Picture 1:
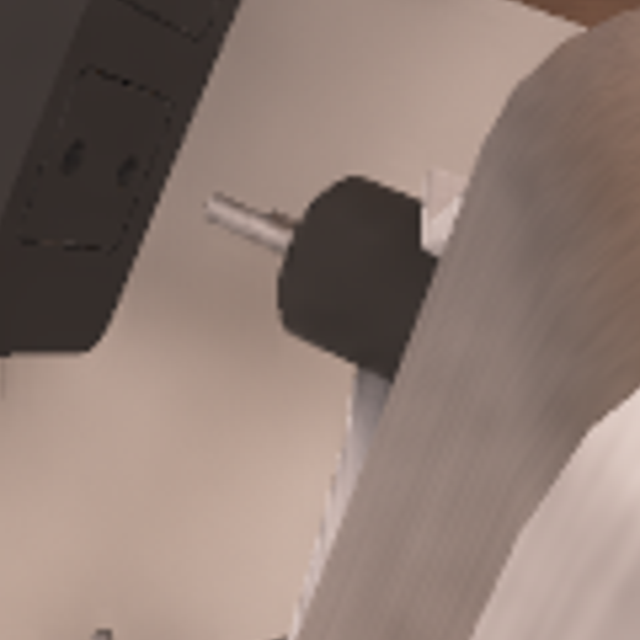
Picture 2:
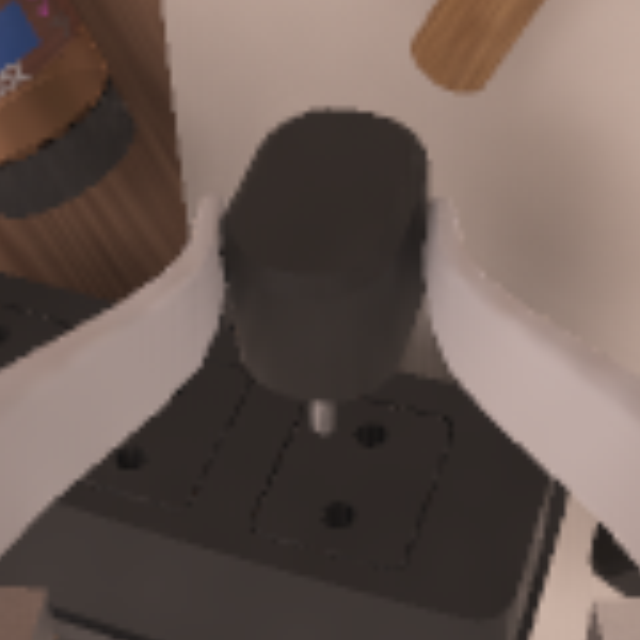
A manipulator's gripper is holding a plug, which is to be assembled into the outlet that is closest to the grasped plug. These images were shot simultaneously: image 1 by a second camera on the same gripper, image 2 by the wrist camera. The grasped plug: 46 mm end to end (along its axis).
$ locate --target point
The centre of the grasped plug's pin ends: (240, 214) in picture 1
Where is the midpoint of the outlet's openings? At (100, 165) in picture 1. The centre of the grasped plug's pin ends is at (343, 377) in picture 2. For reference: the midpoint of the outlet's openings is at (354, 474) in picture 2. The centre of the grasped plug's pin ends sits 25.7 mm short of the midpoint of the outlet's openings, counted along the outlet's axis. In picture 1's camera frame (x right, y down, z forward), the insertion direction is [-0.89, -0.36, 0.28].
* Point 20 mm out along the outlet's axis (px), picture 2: (354, 402)
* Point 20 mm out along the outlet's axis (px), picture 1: (204, 212)
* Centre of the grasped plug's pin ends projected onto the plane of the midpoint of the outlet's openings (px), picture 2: (344, 471)

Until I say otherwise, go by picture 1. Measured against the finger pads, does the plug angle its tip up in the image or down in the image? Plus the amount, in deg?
5° down
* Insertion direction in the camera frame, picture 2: [0.04, 0.79, 0.61]
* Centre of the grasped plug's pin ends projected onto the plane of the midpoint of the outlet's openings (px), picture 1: (105, 154)

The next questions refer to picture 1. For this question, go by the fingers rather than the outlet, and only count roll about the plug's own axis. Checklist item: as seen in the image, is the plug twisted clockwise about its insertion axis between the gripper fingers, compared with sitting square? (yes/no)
Yes

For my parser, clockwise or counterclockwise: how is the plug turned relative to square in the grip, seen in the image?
clockwise
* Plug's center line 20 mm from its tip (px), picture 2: (335, 302)

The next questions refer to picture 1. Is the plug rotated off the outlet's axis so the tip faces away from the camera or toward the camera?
Away
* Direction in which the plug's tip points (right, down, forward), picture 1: [-0.86, -0.34, 0.39]

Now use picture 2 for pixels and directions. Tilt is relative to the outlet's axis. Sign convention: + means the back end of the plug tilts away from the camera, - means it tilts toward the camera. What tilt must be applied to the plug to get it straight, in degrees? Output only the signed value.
+6

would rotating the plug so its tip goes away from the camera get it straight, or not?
no
